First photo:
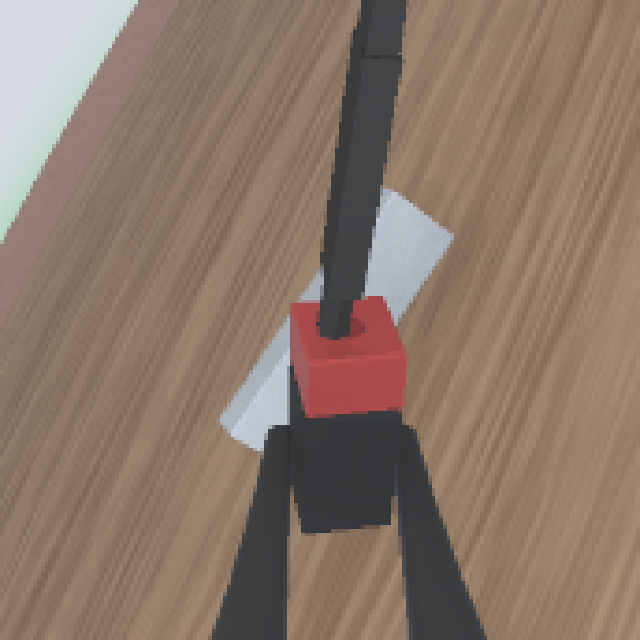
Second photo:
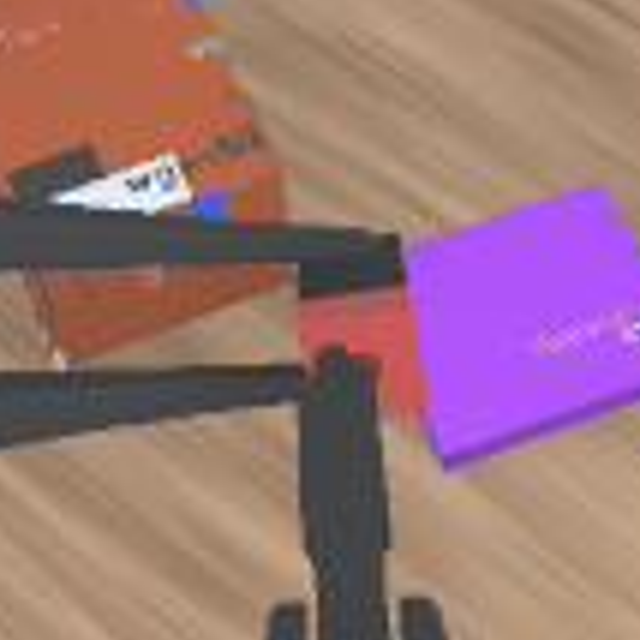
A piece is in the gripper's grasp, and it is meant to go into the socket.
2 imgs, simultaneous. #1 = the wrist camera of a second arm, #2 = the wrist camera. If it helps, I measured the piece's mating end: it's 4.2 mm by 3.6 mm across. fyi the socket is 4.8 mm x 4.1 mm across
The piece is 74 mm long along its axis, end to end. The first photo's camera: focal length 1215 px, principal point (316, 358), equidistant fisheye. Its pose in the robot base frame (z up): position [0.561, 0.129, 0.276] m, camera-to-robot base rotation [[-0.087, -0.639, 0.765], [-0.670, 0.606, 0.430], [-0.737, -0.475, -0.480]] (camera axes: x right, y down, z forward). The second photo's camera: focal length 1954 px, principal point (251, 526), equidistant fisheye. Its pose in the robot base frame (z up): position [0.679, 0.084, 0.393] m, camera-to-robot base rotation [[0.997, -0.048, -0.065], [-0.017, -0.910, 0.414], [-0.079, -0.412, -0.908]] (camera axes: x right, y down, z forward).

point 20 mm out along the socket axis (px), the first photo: (355, 189)
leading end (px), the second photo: (333, 358)
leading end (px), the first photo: (332, 331)
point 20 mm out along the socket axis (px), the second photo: (369, 439)
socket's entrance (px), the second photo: (362, 370)
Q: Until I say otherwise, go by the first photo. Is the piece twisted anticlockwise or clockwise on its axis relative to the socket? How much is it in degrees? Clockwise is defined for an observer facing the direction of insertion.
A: Unclear from this view: somewhere between 25° clockwise and 12° anticlockwise. A closer look or another angle would help.
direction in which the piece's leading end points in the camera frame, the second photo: [0.01, -0.50, 0.86]
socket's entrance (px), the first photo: (347, 327)
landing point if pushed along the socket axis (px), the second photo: (333, 352)
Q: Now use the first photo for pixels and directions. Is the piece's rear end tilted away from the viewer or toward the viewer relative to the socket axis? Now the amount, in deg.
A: 1° away
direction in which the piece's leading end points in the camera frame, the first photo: [-0.12, 0.79, 0.61]
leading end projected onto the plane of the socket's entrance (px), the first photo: (331, 343)
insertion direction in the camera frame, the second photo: [0.02, -0.43, 0.90]
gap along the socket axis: 1.9 mm
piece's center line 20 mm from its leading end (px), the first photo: (354, 189)
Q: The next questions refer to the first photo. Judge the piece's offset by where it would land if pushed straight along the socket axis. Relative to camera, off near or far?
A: Near
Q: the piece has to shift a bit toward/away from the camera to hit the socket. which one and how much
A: away, 3.5 mm
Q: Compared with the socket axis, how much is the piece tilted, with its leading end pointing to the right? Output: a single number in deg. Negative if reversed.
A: -5
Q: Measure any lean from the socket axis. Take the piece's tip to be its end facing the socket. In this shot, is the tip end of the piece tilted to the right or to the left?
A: It's tilted to the left.
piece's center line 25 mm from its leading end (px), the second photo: (341, 466)
